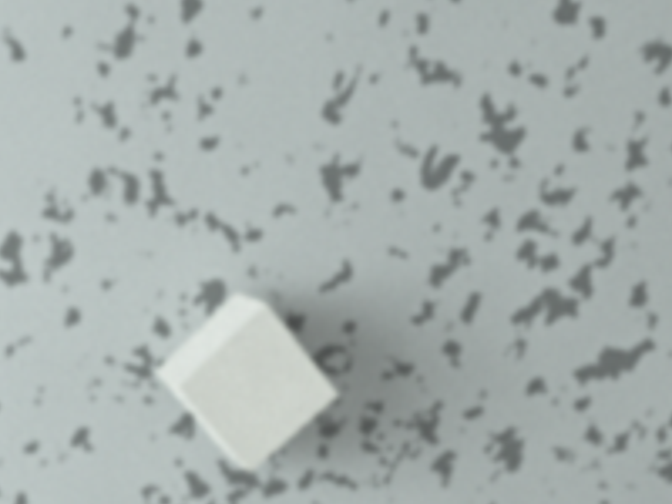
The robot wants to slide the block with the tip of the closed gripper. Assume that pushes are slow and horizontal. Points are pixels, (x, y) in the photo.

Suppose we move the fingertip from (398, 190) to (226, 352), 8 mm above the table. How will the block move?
It slides, and turns counterclockwise by about 45° (seen from above).
